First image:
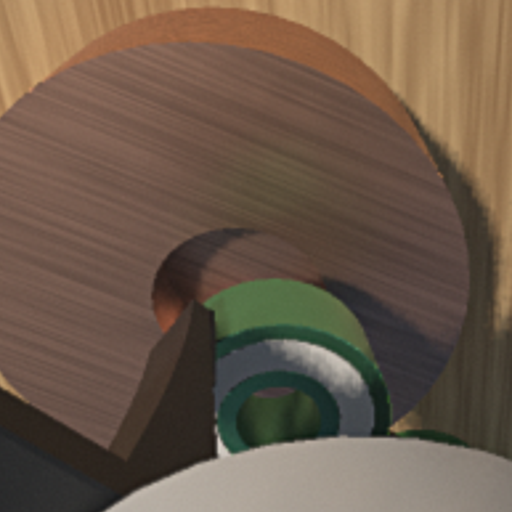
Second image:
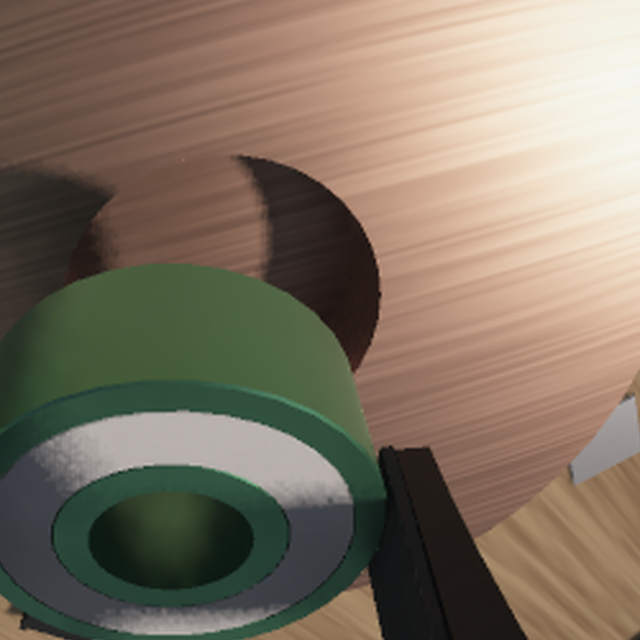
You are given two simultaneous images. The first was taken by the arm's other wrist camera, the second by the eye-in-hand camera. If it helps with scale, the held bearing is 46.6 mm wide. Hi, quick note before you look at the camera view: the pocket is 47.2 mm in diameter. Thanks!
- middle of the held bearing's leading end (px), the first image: (270, 367)
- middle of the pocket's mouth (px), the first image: (238, 304)
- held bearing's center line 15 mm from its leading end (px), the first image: (276, 409)
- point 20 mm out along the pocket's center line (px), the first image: (232, 355)
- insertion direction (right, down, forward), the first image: [0.11, -0.46, 0.88]
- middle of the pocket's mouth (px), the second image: (223, 311)
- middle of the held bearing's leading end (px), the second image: (169, 421)
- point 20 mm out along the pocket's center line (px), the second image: (235, 383)
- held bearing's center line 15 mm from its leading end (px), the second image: (170, 515)
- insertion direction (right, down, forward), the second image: [-0.02, -0.38, 0.92]
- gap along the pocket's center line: 21.5 mm
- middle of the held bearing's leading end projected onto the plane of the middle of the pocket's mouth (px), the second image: (168, 339)
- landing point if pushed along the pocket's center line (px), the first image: (273, 311)
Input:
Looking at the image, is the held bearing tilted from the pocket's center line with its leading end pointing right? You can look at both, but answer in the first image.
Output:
no
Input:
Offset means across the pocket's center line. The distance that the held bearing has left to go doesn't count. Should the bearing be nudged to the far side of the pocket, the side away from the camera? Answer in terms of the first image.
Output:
No
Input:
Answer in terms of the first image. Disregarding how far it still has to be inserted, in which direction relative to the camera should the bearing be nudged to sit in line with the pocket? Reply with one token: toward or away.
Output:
toward
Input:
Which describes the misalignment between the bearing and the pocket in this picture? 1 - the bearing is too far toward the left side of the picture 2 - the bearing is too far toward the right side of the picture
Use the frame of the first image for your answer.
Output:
2
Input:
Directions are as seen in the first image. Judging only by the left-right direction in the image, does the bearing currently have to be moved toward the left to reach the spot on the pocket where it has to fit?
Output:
Yes
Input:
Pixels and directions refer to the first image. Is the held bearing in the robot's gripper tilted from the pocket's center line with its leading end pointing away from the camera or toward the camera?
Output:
away
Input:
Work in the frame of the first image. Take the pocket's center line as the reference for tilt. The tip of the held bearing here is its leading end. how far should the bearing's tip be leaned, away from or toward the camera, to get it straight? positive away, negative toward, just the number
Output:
-7°
